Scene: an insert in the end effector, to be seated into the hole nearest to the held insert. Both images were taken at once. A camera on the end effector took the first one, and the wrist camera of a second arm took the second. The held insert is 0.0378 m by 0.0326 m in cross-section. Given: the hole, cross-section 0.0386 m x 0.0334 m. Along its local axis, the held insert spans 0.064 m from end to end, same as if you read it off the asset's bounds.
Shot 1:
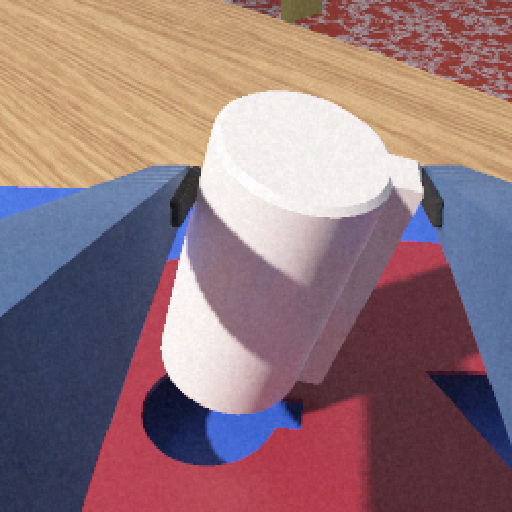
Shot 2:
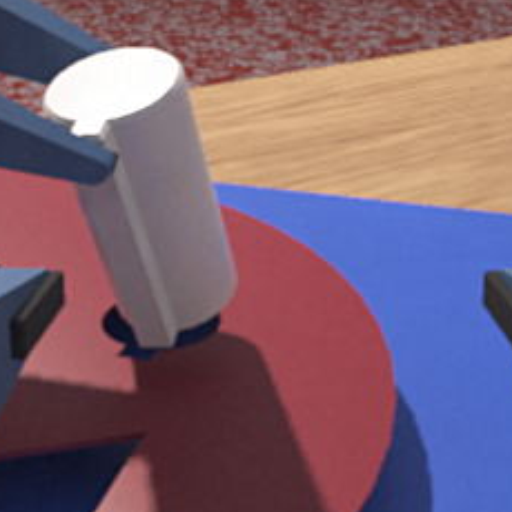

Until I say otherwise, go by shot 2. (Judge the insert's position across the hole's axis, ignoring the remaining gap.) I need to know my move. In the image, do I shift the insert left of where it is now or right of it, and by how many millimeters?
Left of it, 5 mm
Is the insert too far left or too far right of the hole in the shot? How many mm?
Right, 5 mm
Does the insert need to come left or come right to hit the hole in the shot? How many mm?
Left, 5 mm
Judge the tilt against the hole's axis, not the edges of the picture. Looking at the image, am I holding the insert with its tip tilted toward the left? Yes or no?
No
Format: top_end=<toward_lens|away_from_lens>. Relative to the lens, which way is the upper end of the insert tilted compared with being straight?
top_end=toward_lens
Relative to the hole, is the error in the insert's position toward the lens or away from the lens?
Toward the lens
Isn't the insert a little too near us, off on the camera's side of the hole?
Yes
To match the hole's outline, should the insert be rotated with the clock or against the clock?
with
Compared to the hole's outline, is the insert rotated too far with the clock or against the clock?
against
